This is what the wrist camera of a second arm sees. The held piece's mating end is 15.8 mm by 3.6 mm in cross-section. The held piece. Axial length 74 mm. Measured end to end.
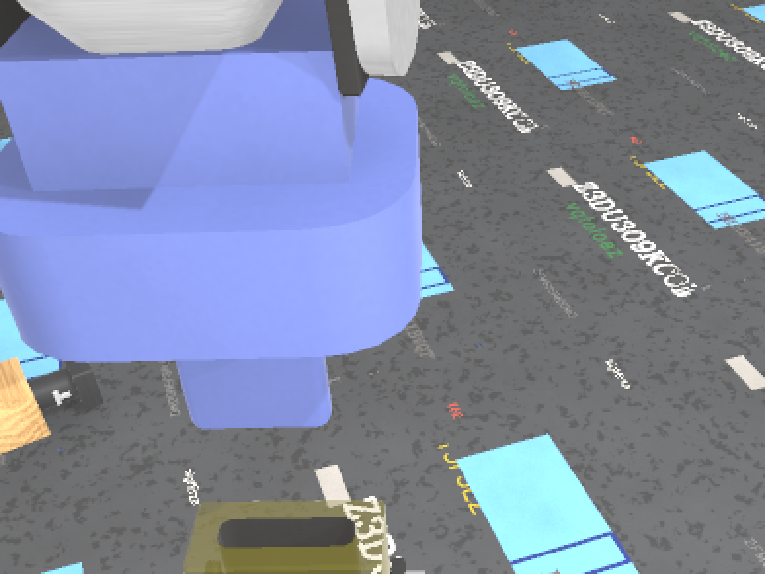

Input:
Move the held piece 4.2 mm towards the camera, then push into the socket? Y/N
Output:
Yes. It's already straight, so go ahead.
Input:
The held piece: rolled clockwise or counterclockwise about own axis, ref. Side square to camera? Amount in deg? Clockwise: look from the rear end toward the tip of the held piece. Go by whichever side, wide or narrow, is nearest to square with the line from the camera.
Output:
Clockwise, 15.3°
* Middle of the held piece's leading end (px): (262, 417)
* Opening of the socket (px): (286, 532)
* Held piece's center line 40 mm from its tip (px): (188, 57)
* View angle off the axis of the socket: 42.9°
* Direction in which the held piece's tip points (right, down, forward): [0.04, 0.73, 0.69]
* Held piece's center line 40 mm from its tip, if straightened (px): (190, 56)
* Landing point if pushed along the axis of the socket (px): (281, 508)
